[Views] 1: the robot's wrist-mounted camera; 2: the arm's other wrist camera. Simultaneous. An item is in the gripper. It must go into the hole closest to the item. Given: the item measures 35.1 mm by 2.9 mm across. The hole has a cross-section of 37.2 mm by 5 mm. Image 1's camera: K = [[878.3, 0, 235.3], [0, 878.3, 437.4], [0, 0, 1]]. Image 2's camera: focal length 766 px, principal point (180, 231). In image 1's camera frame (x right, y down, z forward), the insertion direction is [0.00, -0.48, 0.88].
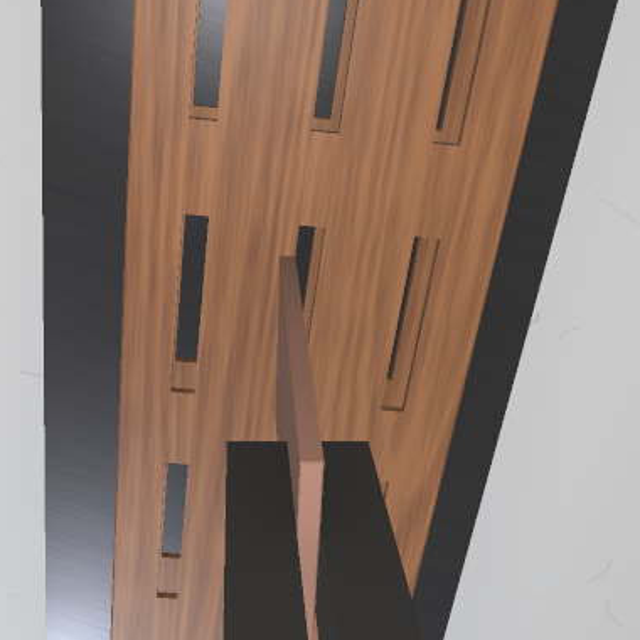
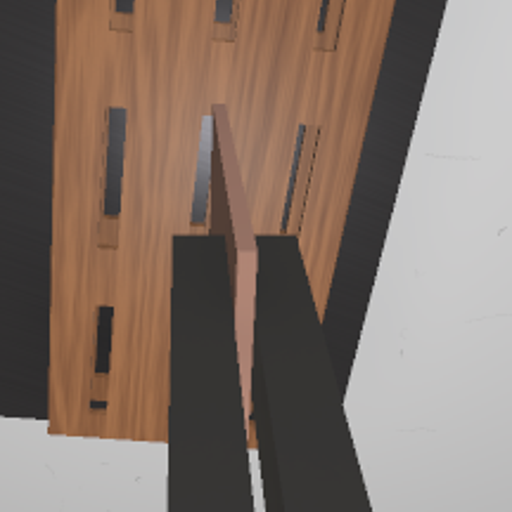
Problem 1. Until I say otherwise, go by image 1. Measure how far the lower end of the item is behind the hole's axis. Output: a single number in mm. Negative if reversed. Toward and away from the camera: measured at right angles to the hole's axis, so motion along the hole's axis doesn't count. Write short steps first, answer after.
Image 1: tip at (284, 339), hole at (299, 318)
Image 2: tip at (217, 175), hole at (204, 189)
Let g be the gap along the axis, d the offset away from image 1's camera, and s the offset to the right in image 1
s ≈ -3.5 mm
In image 1 it looks 3.6 mm out along the axis: 0.36 g + 0.93 d + 0.03 s = 3.6
In image 2 it looks -3.1 mm out along the axis: 0.43 g - 0.9 d + 0.09 s = -3.1
Solving: g = 1.0 mm, d = 3.6 mm
Answer: 3.6
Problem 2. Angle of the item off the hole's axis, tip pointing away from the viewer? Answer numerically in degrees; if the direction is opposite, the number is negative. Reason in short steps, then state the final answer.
If it were straight, the item would be seen about 22° from end-on
It's seen about 25° from end-on
Its rear end leans 25 - 22 = 3° away from the viewer, so its tip points toward the viewer
Answer: -3
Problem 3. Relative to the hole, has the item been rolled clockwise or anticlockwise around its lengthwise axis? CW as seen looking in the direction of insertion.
Anticlockwise
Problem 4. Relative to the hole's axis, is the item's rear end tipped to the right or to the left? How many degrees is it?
Left, 1°
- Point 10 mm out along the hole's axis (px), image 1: (302, 337)
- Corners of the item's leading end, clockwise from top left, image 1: (279, 255), (294, 255), (289, 415), (275, 415)
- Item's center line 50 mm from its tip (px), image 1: (297, 478)
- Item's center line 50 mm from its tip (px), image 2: (232, 280)
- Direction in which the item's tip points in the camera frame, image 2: [-0.01, -0.44, 0.90]
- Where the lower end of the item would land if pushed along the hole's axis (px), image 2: (217, 173)
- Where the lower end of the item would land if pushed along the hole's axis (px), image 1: (284, 338)
